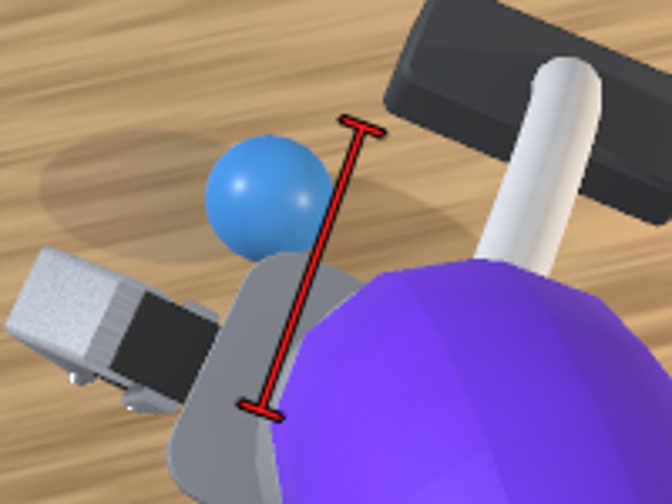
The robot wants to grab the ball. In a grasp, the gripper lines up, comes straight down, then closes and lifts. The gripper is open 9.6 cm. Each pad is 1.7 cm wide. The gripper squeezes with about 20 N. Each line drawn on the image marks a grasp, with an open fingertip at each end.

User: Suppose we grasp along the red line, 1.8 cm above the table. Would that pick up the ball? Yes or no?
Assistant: No
